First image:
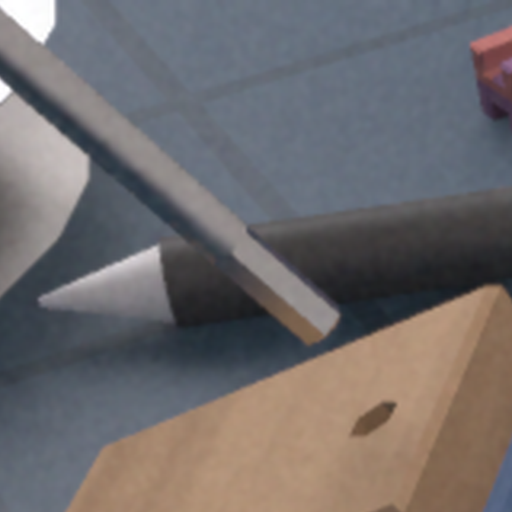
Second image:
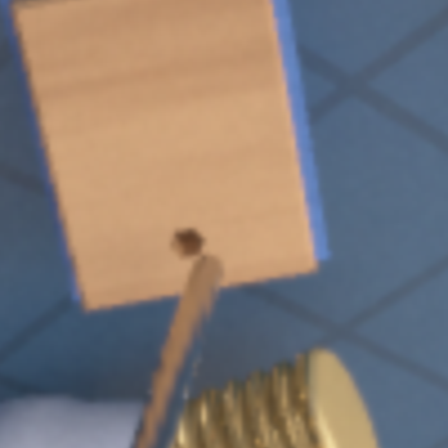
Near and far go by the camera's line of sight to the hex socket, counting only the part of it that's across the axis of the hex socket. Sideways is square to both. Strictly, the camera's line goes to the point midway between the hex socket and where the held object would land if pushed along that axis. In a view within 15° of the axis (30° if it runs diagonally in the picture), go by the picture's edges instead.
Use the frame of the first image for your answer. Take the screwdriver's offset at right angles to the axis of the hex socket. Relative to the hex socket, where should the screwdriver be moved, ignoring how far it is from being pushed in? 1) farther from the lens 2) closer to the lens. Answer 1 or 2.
2
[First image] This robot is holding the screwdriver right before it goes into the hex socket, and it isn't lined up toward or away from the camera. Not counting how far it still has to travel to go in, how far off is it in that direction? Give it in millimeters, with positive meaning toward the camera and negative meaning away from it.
-2 mm
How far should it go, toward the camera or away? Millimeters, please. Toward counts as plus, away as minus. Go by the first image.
+2 mm
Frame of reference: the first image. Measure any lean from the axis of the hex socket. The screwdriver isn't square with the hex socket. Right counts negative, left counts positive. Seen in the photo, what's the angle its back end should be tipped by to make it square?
-11°
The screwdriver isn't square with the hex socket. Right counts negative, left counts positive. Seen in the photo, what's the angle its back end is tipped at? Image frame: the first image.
11°
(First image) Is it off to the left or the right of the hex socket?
right
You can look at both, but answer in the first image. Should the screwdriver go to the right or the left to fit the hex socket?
It should go to the left.
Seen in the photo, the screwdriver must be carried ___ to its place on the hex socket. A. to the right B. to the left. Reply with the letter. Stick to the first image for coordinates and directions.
B
